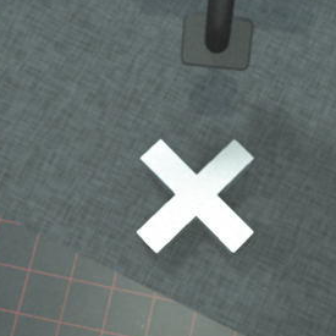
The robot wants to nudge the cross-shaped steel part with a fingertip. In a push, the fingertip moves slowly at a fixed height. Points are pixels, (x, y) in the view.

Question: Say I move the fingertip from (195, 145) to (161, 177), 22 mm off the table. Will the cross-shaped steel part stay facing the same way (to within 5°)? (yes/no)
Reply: no
